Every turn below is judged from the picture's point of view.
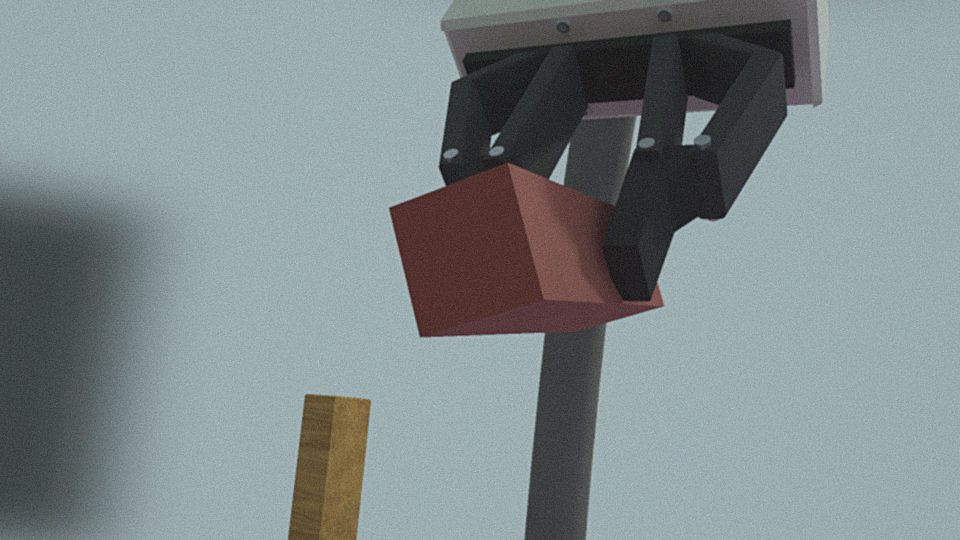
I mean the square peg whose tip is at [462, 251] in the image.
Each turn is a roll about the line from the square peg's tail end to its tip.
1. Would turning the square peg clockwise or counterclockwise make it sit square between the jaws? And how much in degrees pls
Clockwise, 17.0°
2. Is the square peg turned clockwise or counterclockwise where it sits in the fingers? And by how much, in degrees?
Counterclockwise, 17.0°
